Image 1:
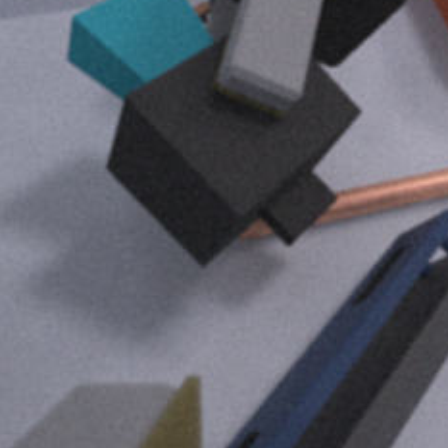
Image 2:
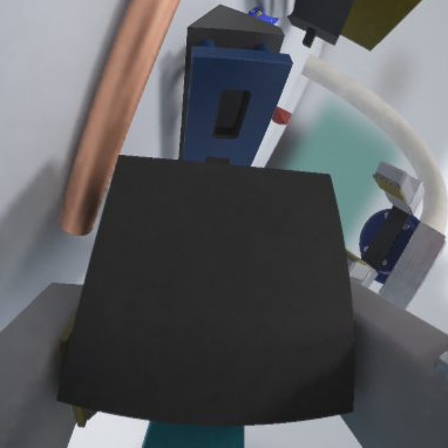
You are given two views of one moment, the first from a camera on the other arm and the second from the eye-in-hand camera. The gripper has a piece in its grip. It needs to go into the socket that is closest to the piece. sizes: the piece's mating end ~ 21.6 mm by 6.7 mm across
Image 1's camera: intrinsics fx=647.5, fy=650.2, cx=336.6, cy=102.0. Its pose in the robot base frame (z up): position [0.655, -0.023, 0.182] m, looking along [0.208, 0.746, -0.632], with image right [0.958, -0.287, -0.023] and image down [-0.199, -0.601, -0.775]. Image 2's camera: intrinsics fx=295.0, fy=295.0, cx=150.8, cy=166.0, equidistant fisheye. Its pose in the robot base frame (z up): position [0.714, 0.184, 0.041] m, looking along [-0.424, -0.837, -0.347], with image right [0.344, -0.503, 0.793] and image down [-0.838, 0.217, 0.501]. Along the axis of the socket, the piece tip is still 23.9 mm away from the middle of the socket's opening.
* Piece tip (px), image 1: (314, 222)
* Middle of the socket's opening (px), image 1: (380, 274)
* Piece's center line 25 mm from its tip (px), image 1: (258, 163)
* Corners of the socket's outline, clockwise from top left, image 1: (394, 252), (407, 245), (365, 298), (352, 304)
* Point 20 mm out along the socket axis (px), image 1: (334, 224)
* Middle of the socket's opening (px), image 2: (230, 116)
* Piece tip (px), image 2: (213, 178)
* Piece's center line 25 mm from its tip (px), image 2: (208, 262)
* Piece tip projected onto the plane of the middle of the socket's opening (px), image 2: (208, 116)
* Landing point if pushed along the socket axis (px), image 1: (367, 280)
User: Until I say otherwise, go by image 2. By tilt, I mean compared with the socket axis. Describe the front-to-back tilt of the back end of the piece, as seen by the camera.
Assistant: Leaning toward the camera
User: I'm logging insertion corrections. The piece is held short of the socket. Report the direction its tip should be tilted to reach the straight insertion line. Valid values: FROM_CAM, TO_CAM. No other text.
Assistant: TO_CAM
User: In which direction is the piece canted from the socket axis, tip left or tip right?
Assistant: Right
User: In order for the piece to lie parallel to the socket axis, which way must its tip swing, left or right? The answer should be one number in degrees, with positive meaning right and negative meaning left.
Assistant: -4.5
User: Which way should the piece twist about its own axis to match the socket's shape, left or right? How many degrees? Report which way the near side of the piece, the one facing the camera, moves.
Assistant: 1.0 degrees right
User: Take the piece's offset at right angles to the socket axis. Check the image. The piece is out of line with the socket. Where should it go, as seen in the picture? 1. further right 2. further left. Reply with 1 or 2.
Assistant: 1
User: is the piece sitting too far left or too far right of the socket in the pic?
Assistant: too far left
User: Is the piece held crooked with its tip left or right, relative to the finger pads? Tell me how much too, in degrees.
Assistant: 7.9 degrees right
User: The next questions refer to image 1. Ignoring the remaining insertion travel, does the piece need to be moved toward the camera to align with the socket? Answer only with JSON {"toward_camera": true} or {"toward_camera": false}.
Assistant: {"toward_camera": true}
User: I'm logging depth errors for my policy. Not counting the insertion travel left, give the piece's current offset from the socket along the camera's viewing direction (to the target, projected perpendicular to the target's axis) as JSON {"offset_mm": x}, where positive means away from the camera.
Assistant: {"offset_mm": 6.3}
